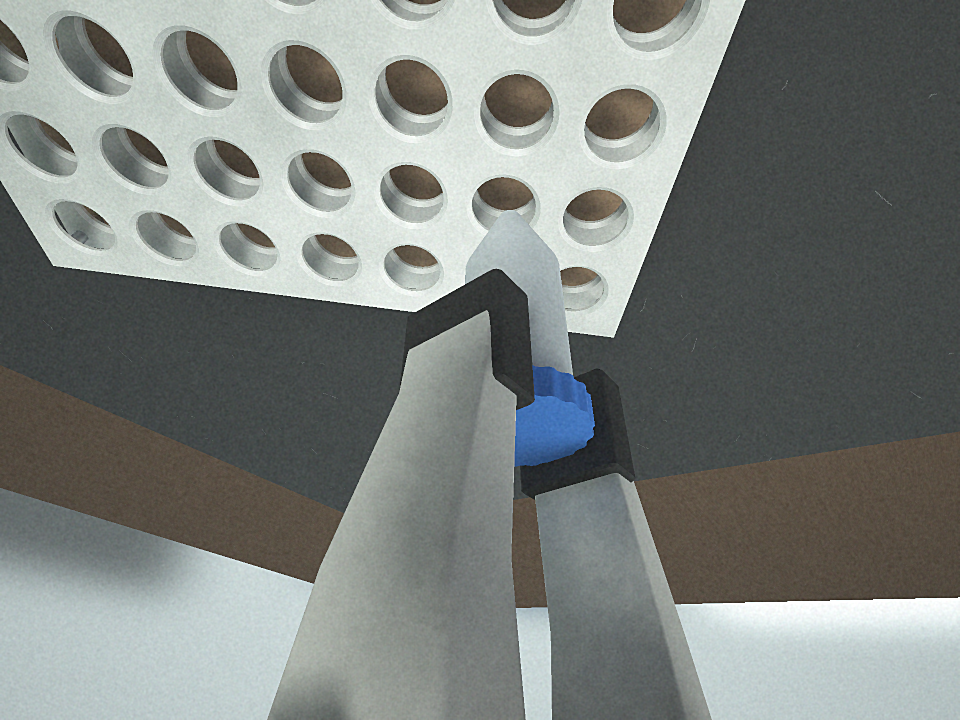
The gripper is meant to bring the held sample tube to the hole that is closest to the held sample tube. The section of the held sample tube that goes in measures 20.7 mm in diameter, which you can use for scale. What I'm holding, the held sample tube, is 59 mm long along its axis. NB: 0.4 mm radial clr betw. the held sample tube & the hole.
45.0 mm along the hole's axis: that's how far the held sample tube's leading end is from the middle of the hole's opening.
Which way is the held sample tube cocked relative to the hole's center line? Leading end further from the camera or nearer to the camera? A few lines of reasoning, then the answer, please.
Leading end at [509, 218]
50 mm back along its center line: [518, 392]
If it were straight, that would be at [495, 373]
The difference has a component of 17.9 px further from the camera
At about 3.58 px/mm, that's 17.9 / 3.58 = 5.0 mm
Its tail end leans asin(5.0 / 50) = 6° that way, so its leading end points nearer to the camera
Final answer: Nearer
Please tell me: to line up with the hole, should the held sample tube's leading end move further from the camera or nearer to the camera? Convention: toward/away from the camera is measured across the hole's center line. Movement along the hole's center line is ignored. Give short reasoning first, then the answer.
Leading end at [509, 218], hole at [516, 115]
Gap along the axis ≈ 45.0 mm
Pushed straight in, it lands at [517, 135]
Its miss has a component of 19.7 px further from the camera
Scale that way ≈ 3.41 px/mm
Offset = 19.7 / 3.41 = 5.8 mm
Final answer: Nearer
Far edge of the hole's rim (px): [513, 151]
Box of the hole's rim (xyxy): [479, 75, 553, 151]
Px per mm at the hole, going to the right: 3.4
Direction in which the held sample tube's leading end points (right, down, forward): [0.00, -0.80, 0.60]
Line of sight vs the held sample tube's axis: 38°
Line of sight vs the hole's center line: 23°
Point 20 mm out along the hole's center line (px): [513, 147]
